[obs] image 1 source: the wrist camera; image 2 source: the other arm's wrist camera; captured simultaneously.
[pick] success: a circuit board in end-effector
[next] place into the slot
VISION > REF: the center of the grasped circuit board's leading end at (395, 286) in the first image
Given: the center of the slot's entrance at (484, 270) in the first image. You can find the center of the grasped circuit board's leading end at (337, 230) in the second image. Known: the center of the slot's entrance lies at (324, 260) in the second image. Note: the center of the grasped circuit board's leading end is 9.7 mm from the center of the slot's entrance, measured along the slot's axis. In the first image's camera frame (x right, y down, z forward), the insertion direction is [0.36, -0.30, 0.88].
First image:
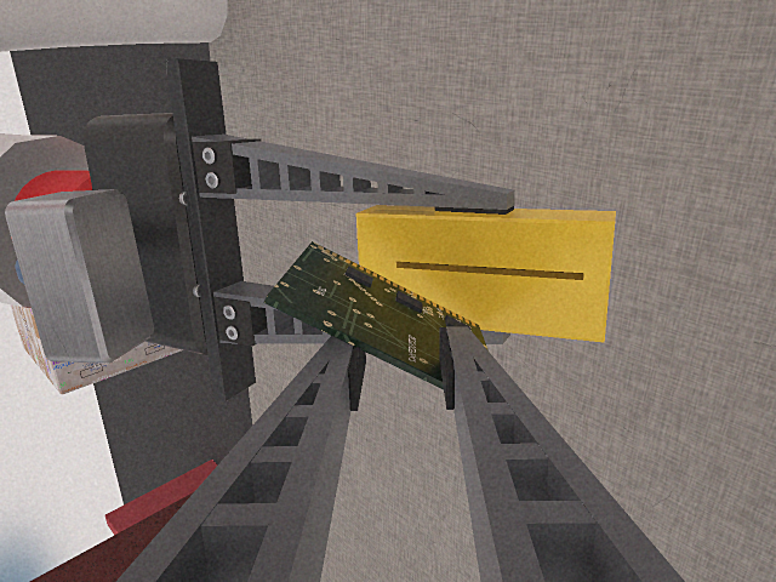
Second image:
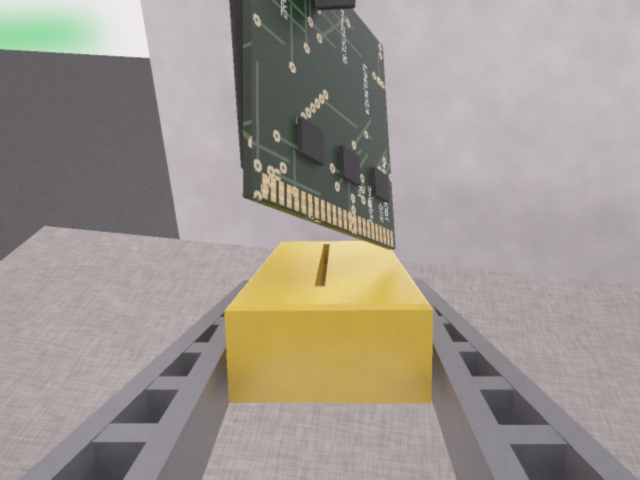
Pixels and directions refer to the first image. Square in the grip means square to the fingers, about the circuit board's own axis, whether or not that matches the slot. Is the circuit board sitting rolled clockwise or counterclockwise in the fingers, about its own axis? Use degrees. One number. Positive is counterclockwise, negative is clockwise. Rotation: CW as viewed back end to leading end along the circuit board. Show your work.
Across its leading end, its midline runs from (312, 244) to (475, 326)
Square in the fingers, that would run from (304, 288) to (487, 284)
So it's rolled about 29° clockwise
So: -29

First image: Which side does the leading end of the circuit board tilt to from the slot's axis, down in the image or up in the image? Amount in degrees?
2° down

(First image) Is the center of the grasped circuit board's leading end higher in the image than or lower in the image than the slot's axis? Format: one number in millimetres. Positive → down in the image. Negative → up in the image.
4.2

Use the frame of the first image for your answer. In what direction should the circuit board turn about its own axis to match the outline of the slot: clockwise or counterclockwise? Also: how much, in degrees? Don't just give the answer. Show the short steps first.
Across its leading end, its midline runs from (312, 244) to (475, 326)
Matched to the slot, that would run from (304, 288) to (487, 284)
So it's rolled about 29° clockwise
So: 29° counterclockwise

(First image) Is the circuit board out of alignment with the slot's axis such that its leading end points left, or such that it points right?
left

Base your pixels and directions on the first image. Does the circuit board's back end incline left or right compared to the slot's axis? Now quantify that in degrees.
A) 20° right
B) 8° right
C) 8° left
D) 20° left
A
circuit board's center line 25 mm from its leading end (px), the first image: (393, 314)
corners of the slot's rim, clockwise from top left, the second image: (323, 244), (330, 244), (325, 286), (314, 286)
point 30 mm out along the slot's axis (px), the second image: (322, 128)
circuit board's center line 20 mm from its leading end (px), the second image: (334, 128)
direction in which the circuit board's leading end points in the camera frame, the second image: [0.03, 0.98, -0.19]
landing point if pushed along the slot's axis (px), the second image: (338, 282)
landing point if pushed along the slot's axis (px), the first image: (407, 276)
